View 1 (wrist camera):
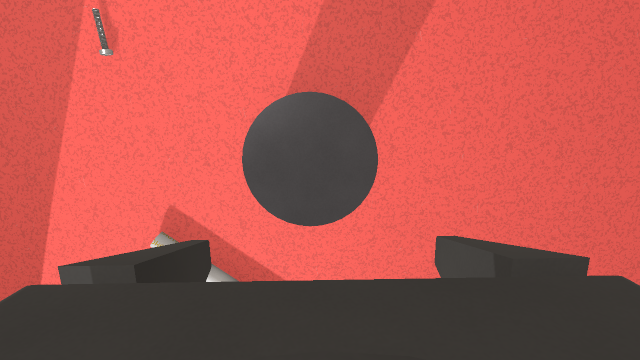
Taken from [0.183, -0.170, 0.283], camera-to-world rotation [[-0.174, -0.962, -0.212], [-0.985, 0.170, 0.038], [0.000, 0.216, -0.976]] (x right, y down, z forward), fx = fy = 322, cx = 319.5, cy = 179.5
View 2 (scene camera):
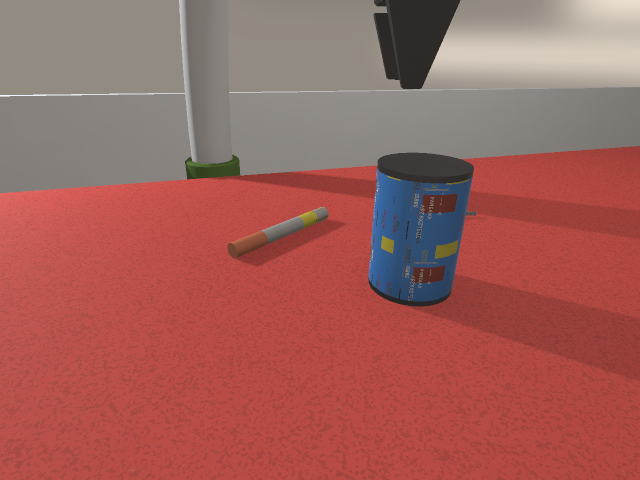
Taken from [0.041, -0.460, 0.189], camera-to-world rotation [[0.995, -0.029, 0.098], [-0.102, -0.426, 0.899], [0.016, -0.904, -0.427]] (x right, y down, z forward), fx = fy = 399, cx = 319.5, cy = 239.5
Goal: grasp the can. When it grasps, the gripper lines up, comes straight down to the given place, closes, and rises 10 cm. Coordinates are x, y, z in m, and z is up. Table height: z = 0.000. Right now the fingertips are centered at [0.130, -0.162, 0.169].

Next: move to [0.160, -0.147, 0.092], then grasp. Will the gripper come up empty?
Yes

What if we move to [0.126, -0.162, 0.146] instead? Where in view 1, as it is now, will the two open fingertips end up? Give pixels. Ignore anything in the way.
[229, 241] and [418, 237]

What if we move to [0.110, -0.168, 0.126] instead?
[257, 251] and [422, 248]

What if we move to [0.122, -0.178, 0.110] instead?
[277, 217] and [430, 214]

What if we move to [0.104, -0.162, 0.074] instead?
[265, 228] and [390, 225]

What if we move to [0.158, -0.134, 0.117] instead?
[179, 170] and [343, 167]

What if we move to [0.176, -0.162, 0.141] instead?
[205, 130] and [402, 126]

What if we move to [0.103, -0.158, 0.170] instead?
[216, 319] and [433, 316]

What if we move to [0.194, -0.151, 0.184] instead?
[105, 86] and [396, 80]
